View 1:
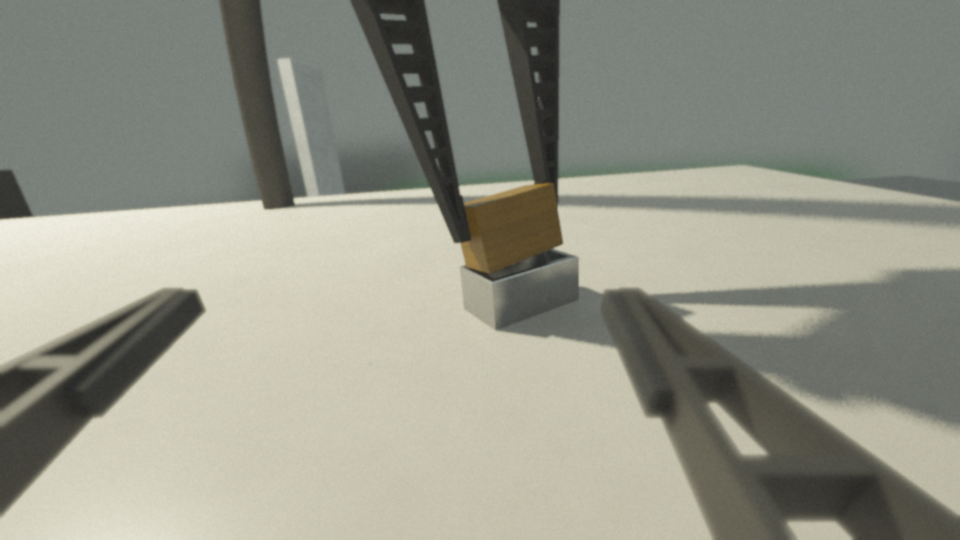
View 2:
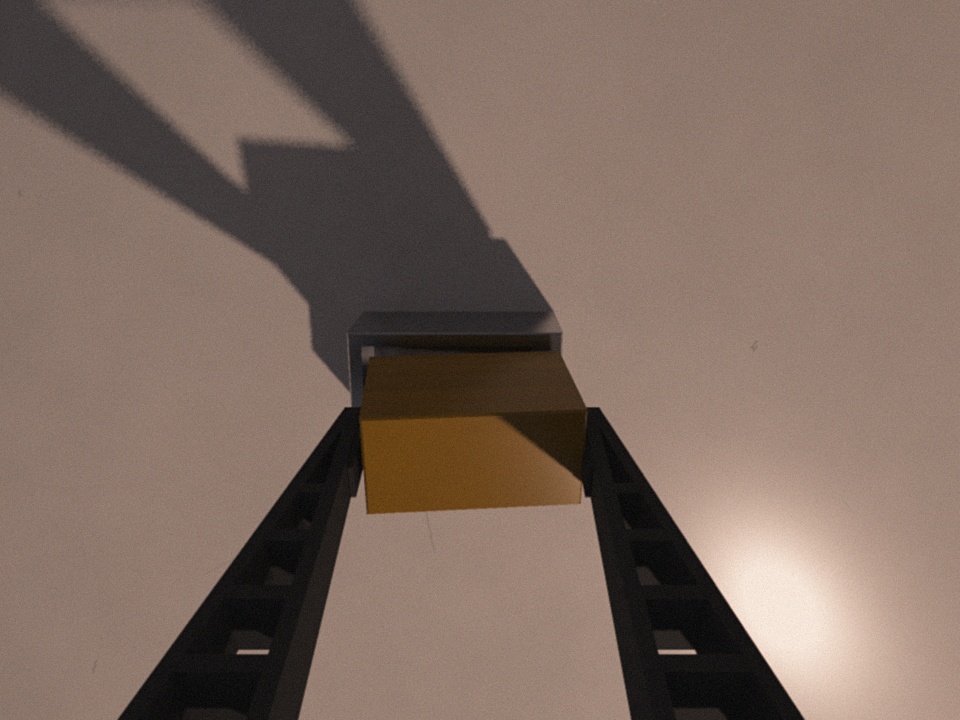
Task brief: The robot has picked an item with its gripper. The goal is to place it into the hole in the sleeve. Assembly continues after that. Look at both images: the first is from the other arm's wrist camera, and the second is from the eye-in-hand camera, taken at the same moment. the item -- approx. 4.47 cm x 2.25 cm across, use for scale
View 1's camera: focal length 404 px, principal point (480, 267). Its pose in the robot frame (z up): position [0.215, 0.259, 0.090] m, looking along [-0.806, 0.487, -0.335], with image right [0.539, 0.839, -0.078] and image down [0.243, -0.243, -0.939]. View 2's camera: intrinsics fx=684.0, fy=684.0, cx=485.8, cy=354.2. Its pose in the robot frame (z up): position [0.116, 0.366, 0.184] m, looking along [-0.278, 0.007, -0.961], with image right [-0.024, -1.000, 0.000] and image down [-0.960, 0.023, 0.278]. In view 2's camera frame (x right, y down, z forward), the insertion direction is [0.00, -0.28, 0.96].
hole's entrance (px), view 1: (519, 261)
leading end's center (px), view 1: (515, 256)
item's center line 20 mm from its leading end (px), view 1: (507, 217)
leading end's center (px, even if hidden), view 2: (465, 395)
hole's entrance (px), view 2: (455, 391)
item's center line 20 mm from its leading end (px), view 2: (471, 436)
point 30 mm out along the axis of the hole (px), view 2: (449, 440)
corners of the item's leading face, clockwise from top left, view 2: (372, 357), (556, 352), (552, 431), (377, 438)
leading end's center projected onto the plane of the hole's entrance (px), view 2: (466, 391)
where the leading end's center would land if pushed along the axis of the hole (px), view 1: (515, 262)

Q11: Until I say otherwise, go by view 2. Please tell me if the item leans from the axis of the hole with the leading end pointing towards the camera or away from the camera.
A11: towards

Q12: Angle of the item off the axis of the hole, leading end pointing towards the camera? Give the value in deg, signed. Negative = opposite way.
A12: 6
